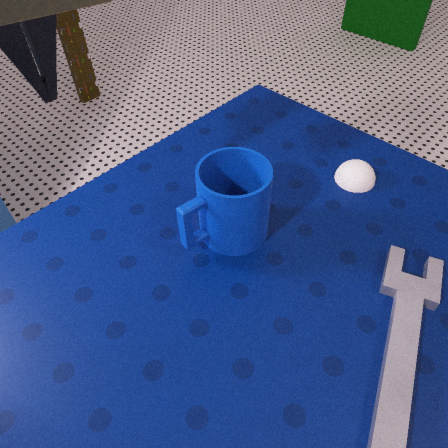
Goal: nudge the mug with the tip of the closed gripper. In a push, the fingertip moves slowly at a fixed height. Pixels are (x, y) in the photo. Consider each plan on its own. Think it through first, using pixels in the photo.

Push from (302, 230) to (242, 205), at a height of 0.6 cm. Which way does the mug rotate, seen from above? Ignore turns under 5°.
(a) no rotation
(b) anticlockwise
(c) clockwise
Center of mass: (229, 209)
Looking along the push, its line passes 3.9 cm right of the center of mass.
Pushing on the right turns it counterclockwise.
Answer: b

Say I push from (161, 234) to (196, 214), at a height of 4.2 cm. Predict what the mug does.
Center of mass: (229, 209)
Looking along the push, its line passes 1.1 cm left of the center of mass.
The fingertip meets that side 86° from head-on, so it slides along it, and the force ends up near the center of mass.
Answer: It slides along with almost no turn.

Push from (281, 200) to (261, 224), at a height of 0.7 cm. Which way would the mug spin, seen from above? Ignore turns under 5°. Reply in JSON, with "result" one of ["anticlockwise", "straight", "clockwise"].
Center of mass: (229, 209)
Looking along the push, its line passes 2.7 cm left of the center of mass.
Pushing on the left turns it clockwise.
Answer: {"result": "clockwise"}

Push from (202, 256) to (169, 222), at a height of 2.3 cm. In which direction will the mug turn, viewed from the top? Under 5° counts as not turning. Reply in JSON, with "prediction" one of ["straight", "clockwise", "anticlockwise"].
Center of mass: (229, 209)
Looking along the push, its line passes 5.3 cm left of the center of mass.
Pushing on the left turns it clockwise.
Answer: {"prediction": "clockwise"}
